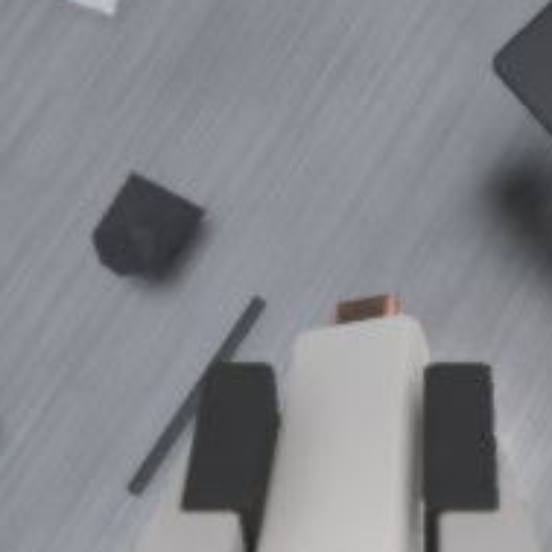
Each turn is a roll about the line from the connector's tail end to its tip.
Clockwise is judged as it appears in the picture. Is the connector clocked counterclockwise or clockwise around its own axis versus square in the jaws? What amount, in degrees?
counterclockwise, 15°

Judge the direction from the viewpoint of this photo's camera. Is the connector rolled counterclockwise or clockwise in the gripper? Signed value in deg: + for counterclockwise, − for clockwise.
+15

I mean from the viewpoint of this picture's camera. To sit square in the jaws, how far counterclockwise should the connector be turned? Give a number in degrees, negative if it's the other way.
-15

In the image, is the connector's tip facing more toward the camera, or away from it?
away

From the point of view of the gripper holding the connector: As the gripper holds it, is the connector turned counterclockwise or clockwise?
counterclockwise
